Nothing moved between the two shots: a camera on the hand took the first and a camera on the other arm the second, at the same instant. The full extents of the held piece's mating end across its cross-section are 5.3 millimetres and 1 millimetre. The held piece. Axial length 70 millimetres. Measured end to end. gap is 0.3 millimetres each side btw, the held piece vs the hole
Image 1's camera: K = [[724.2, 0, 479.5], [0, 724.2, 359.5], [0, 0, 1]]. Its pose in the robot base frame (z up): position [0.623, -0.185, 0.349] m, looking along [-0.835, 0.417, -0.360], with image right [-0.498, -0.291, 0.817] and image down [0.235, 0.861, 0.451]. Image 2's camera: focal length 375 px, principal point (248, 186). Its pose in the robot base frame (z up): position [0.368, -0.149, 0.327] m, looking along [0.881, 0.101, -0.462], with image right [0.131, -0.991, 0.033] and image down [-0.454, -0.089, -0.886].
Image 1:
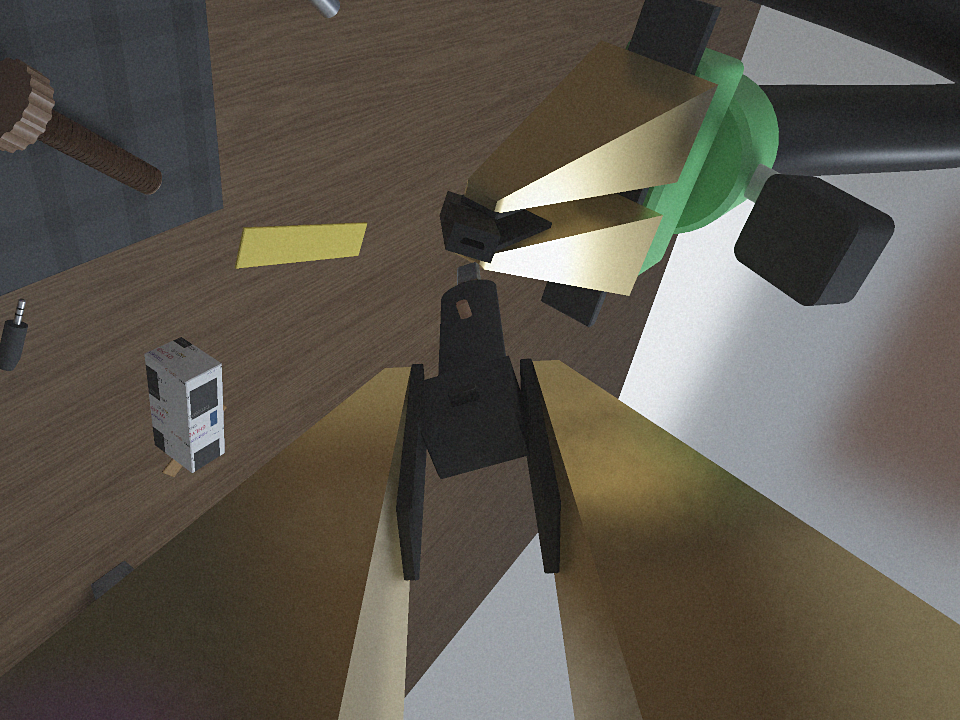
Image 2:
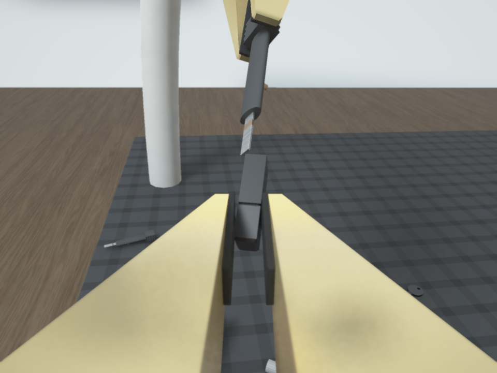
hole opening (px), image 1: (473, 243)
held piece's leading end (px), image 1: (467, 266)
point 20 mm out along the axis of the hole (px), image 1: (481, 274)
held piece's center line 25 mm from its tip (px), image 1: (469, 311)
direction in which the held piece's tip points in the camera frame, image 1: [-0.03, -0.46, 0.89]
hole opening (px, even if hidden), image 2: (257, 162)
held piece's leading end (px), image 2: (245, 152)
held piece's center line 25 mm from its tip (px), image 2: (253, 96)
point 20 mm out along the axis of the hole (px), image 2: (263, 113)
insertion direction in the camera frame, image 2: [-0.12, 0.90, -0.42]
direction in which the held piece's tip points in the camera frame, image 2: [-0.11, 0.87, -0.48]
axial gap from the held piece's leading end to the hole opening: 3.7 mm
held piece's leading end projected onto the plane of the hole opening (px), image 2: (244, 162)
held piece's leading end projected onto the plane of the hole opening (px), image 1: (466, 260)
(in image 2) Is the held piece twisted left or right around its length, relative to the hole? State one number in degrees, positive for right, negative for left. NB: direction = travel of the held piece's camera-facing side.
+37
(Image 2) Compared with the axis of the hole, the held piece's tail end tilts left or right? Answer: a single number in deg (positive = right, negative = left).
-1
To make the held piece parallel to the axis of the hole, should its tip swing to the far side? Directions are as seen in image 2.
yes
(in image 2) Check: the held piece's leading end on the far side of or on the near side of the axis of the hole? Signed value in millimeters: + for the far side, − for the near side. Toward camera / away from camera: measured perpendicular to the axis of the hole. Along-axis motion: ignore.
+0.9
